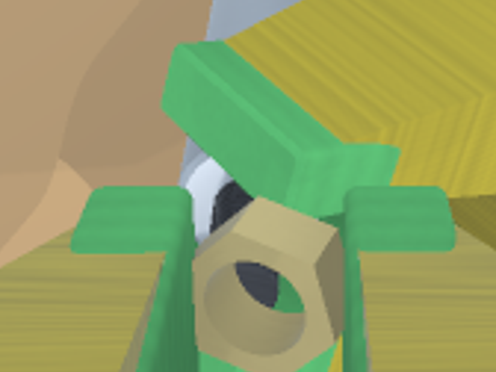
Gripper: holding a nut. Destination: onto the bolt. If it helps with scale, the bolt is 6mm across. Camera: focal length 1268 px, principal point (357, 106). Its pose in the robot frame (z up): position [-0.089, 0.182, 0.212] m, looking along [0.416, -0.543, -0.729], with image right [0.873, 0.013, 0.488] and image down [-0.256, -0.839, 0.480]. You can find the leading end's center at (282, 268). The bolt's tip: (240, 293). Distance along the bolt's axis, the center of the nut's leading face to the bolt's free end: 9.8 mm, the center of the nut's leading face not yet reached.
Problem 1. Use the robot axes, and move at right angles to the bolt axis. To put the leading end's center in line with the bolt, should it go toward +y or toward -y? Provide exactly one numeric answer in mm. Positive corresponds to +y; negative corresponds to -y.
-8.8
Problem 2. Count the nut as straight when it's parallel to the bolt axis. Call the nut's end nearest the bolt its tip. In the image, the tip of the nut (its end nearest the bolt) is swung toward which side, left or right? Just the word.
right
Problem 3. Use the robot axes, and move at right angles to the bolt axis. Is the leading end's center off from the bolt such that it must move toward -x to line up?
yes
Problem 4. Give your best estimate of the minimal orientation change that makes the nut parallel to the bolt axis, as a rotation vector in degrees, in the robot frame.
[4, 19, 0]
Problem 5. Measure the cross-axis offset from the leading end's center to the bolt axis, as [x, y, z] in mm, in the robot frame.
[-3.6, -8.8, -0.8]
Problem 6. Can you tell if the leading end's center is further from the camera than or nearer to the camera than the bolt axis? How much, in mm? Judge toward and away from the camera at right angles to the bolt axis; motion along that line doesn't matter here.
nearer, 9.1 mm
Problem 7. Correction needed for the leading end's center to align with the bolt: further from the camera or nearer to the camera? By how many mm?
further, 9.1 mm
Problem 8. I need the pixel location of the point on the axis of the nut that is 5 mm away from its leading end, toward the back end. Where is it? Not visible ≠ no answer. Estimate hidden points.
(254, 308)
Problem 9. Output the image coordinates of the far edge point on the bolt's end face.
(238, 323)
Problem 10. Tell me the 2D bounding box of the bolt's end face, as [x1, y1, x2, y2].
[202, 261, 278, 323]
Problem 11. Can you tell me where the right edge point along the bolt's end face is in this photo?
(278, 295)
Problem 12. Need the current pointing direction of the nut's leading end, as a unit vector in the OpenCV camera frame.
[0.29, -0.38, 0.88]
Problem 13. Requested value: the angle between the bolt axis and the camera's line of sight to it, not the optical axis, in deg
35°
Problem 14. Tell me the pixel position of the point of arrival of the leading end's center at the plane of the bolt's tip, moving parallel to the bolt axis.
(285, 192)
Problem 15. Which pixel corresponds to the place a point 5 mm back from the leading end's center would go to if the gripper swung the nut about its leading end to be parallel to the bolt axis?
(280, 314)
